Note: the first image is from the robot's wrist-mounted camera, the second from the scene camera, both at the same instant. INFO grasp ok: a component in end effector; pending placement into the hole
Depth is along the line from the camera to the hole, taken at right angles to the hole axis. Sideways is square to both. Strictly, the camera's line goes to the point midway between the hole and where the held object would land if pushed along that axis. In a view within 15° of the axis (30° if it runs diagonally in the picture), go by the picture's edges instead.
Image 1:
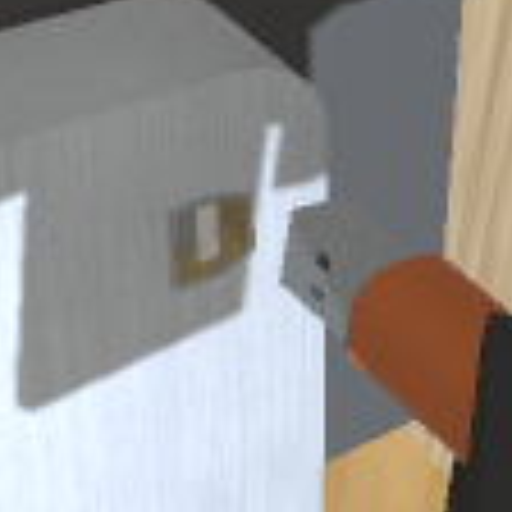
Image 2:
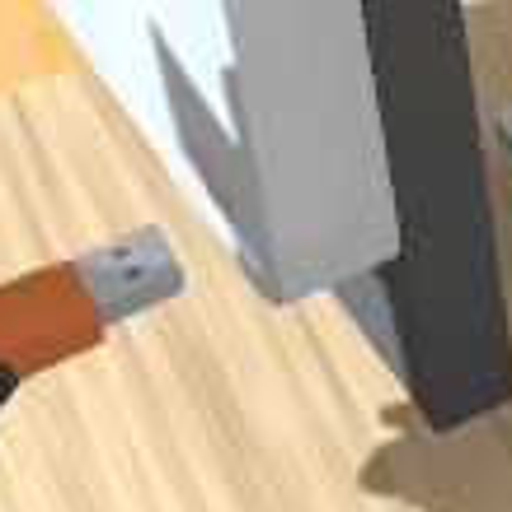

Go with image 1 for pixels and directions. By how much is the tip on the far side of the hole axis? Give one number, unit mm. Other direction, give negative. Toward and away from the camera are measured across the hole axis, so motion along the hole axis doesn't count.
0.5
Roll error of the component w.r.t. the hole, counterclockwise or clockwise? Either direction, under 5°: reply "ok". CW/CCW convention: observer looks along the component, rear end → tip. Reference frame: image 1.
Clockwise
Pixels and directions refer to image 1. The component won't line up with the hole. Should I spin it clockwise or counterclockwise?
Spin it 9° counterclockwise.
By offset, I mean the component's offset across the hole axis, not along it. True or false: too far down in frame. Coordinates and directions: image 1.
False
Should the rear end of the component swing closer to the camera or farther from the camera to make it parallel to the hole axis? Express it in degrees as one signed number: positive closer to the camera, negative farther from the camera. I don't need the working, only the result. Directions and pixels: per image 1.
2
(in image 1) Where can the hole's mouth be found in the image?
(212, 237)
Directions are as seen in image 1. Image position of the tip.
(316, 236)
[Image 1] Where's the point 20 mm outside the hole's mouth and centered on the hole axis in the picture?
(329, 353)
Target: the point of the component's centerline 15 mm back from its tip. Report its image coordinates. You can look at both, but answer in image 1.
(416, 324)
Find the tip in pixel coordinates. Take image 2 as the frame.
(170, 260)
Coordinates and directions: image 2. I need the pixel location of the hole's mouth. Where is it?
(214, 185)
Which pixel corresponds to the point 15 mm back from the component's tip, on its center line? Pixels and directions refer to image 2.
(63, 309)
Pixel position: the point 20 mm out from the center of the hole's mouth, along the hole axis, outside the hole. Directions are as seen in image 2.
(72, 248)
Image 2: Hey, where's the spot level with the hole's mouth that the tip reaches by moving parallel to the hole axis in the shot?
(233, 232)
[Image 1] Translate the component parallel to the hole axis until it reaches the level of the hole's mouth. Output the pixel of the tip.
(264, 188)
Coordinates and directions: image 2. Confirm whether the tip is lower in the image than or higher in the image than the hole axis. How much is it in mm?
6.4 mm lower
